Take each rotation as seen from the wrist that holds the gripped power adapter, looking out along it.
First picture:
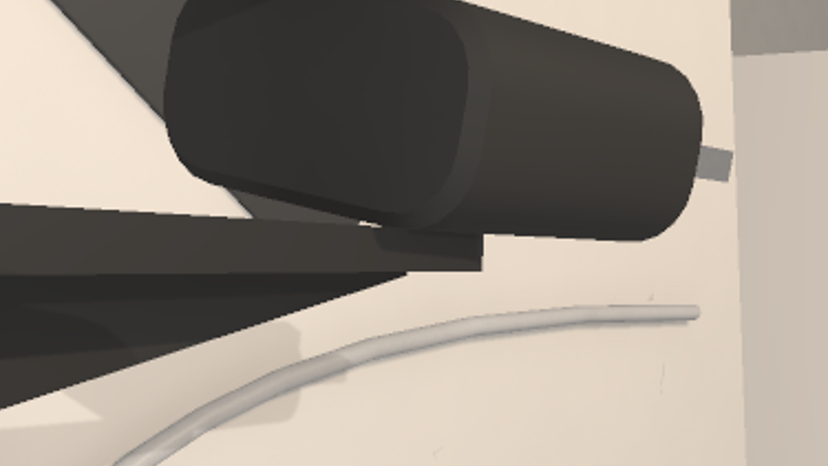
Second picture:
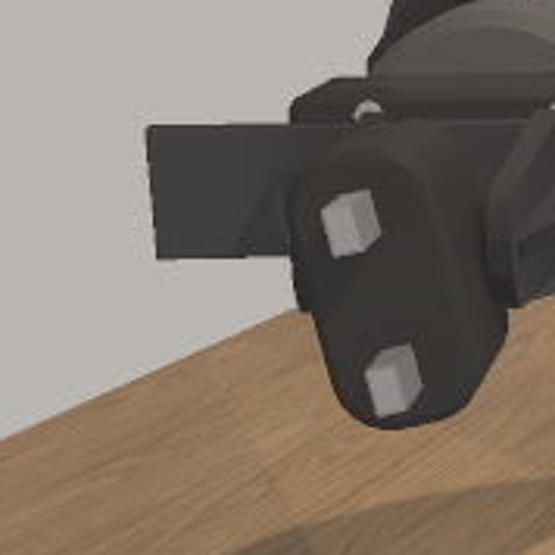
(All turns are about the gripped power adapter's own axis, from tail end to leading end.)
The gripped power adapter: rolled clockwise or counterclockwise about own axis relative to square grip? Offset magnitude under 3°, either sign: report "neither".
Clockwise
